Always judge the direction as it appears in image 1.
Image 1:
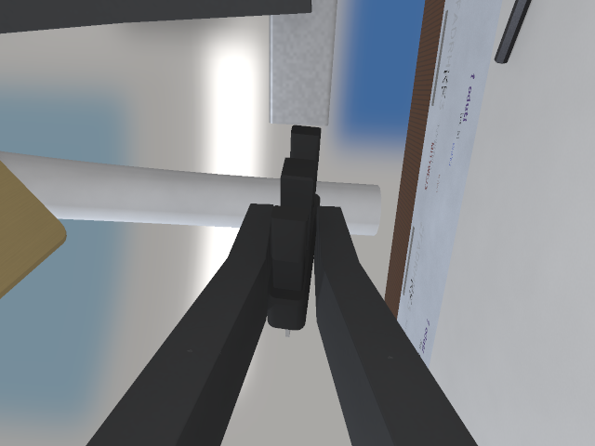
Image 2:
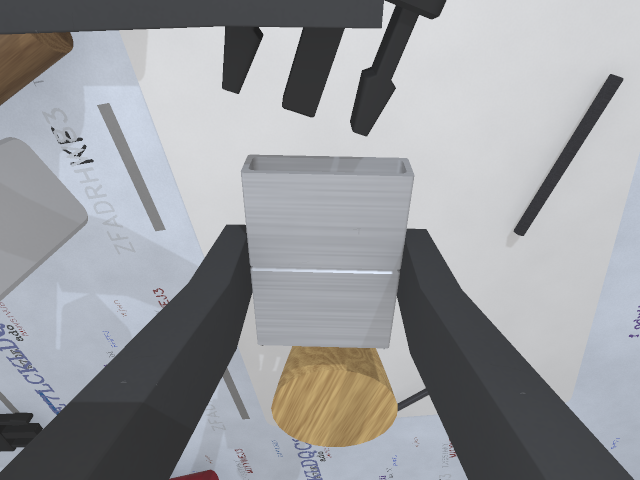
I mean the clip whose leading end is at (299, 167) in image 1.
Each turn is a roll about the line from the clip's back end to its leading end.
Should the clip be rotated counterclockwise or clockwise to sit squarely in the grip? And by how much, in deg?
6.0° counterclockwise
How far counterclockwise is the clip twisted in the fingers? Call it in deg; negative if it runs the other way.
-6.0
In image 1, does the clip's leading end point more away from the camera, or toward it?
Toward
